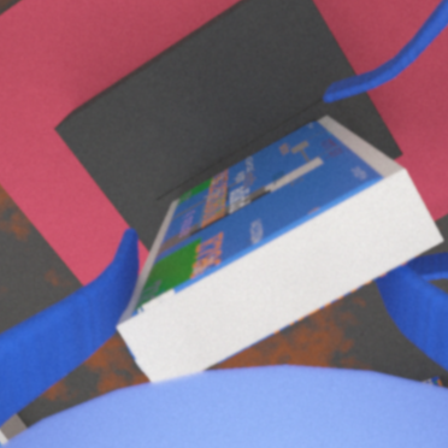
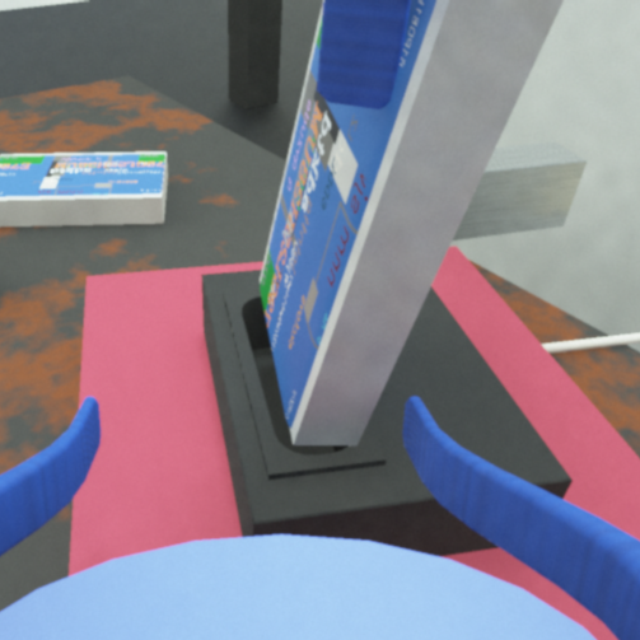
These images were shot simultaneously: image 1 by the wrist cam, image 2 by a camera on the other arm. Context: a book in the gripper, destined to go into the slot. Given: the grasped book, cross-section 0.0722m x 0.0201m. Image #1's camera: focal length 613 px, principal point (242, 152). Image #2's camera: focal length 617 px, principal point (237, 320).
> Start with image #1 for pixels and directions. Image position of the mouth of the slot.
(262, 180)

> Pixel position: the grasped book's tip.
(258, 179)

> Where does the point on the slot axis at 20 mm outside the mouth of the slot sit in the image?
(263, 200)

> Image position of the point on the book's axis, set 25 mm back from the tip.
(261, 193)

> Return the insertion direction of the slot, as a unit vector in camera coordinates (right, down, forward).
[0.00, -0.32, 0.95]

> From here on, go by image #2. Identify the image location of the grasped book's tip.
(301, 351)

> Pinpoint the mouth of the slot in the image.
(292, 362)

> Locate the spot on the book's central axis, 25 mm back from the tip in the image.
(321, 289)

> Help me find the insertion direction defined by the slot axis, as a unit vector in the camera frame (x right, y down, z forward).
[0.00, 0.79, 0.61]

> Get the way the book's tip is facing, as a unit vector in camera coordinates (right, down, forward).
[-0.15, 0.74, 0.66]

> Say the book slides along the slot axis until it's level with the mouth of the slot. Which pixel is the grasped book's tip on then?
(300, 362)

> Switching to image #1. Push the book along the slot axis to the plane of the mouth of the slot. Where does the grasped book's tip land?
(258, 175)

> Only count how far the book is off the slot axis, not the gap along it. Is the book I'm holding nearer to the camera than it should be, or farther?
It's nearer than it should be.

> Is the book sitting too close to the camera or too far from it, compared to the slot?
Too close

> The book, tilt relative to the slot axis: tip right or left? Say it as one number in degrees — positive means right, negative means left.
-1

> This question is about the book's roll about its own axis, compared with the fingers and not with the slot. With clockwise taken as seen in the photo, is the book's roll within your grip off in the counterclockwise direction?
Yes

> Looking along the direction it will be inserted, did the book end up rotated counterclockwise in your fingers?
Yes

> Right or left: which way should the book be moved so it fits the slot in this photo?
right

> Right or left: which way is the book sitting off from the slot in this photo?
left

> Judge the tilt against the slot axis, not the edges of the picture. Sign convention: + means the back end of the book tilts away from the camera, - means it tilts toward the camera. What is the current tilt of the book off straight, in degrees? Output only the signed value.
-9
